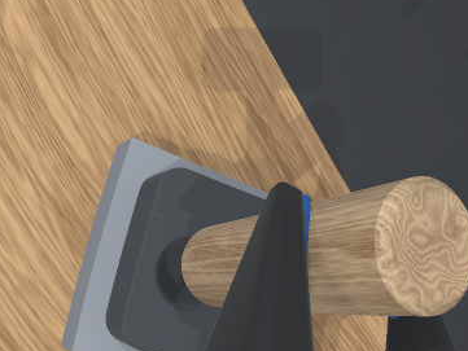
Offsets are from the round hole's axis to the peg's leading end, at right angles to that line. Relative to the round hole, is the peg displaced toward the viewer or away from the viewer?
Toward the viewer
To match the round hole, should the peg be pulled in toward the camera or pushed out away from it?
Pushed out
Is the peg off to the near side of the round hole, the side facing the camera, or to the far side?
near
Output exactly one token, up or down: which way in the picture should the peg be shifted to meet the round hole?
down
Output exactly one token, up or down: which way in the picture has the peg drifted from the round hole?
up
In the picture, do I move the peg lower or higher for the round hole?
Move it lower in the picture.
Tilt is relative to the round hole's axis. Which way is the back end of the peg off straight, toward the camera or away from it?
Toward the camera, by 3°.
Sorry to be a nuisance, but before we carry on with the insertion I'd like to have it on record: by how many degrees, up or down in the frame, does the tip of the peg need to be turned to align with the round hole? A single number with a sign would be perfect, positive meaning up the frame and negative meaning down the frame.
+2°
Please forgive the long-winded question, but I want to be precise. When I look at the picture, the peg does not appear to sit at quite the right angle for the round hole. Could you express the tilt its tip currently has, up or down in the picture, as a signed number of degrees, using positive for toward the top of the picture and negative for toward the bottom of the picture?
-2°
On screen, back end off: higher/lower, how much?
Higher, 2°
